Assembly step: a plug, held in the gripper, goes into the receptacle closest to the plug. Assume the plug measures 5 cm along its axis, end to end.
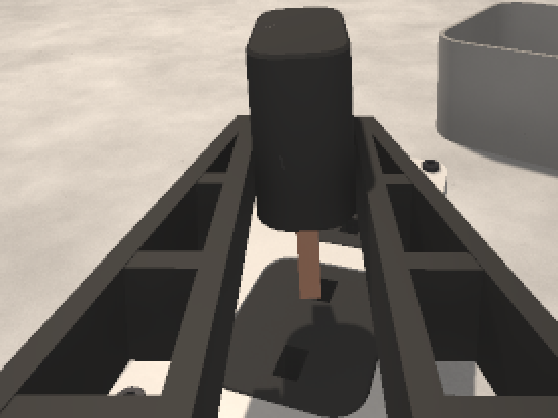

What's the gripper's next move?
Roll the plug 18° clockwise, as seen from its upper end. Move the plug 0.8 mm left and 0.7 mm towards the camera. Then slide it straight in.

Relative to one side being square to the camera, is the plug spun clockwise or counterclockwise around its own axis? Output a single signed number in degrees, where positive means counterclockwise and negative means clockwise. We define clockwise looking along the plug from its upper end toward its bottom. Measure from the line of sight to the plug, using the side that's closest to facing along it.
-2
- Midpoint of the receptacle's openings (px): (308, 323)
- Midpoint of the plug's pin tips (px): (310, 252)
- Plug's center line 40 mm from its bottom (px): (301, 74)
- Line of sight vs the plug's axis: 55°
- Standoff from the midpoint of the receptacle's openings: 16.4 mm
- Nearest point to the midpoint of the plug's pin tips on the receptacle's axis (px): (307, 255)
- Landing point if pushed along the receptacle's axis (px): (311, 320)
